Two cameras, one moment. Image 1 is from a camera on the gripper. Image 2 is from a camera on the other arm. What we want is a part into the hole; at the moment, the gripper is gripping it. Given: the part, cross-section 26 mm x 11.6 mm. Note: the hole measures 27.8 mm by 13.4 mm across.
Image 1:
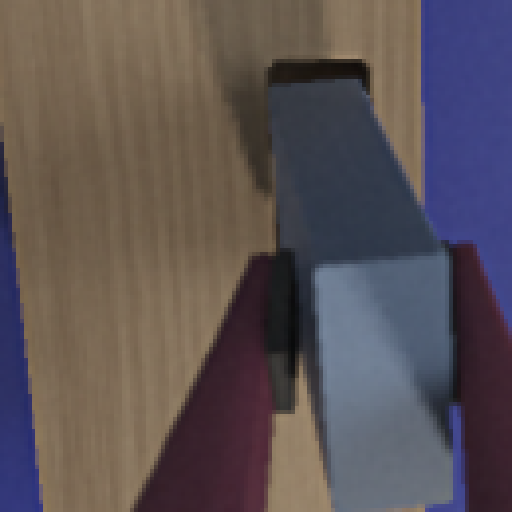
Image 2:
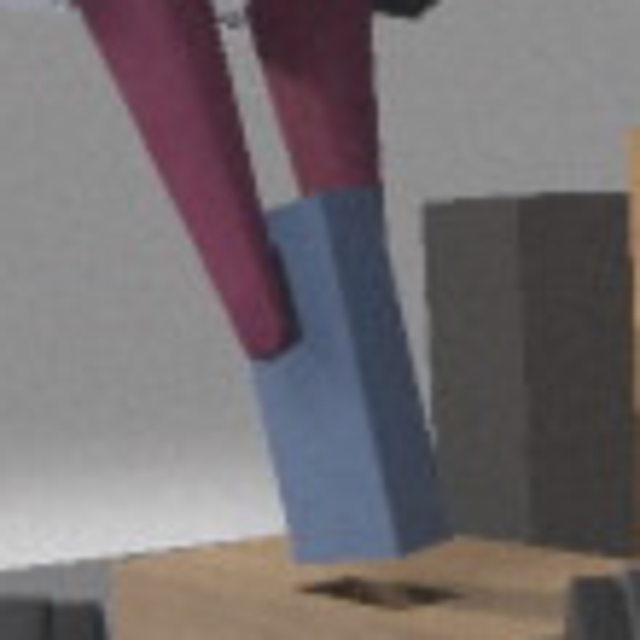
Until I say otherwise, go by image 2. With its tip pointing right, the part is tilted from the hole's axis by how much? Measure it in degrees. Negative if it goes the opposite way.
+10

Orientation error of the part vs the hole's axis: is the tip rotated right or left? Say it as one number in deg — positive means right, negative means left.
+10

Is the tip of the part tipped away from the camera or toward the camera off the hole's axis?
toward

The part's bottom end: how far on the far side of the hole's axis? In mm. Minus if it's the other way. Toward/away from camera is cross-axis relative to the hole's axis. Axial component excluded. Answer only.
+0.7

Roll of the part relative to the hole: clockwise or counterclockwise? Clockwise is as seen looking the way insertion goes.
counterclockwise
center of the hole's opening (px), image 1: [321, 165]
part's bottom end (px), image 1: [319, 179]
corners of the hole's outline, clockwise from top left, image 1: [266, 61], [369, 58], [373, 264], [275, 267]
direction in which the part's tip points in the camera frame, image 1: [-0.14, -0.44, 0.89]
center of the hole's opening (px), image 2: [376, 592]
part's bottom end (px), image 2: [372, 553]
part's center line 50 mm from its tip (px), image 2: [301, 239]
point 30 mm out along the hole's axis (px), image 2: [365, 401]
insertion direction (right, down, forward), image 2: [0.05, 0.99, 0.16]
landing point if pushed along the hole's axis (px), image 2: [374, 591]
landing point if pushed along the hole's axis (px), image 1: [319, 170]
